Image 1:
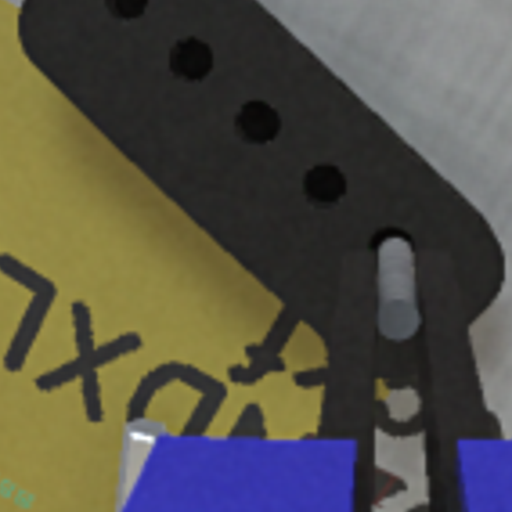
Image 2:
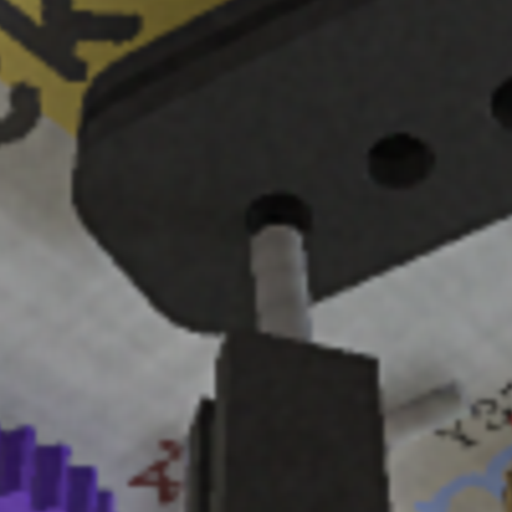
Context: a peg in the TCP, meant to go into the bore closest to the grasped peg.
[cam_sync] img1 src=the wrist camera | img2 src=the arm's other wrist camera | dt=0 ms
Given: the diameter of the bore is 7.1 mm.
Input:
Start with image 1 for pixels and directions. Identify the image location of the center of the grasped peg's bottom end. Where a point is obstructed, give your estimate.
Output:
(395,254)
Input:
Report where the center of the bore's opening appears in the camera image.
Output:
(390,249)
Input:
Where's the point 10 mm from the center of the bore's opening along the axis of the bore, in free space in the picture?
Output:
(391,265)
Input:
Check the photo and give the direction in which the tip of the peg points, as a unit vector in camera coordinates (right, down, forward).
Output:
[0.00, -0.13, 0.99]
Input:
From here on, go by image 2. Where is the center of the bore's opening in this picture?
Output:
(278,219)
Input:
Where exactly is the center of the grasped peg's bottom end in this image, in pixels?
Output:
(277,244)
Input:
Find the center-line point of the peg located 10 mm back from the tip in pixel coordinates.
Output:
(283,309)
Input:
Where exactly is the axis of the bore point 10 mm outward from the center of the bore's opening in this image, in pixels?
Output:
(283,281)
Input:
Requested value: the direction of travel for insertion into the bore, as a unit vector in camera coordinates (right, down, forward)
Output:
[-0.04, -0.68, 0.74]
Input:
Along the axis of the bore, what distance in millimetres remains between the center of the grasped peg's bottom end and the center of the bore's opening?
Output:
3.4 mm
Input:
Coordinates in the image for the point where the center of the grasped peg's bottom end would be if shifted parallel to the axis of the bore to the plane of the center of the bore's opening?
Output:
(275,224)
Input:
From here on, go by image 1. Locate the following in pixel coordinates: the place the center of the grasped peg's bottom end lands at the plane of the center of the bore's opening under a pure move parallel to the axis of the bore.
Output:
(395,249)
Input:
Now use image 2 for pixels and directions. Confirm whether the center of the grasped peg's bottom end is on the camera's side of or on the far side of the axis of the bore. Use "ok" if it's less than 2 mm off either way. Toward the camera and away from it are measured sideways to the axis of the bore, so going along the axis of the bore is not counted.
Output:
ok
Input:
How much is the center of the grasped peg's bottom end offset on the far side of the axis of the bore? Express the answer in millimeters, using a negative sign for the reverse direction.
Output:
0.6
